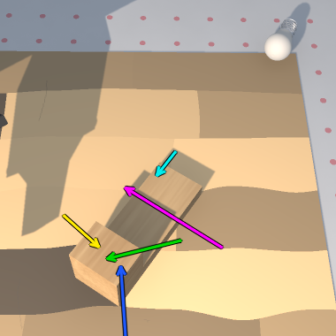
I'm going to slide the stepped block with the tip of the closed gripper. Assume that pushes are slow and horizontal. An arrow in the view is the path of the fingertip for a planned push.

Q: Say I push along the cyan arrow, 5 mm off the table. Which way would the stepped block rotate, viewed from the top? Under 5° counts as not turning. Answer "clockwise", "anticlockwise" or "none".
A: none
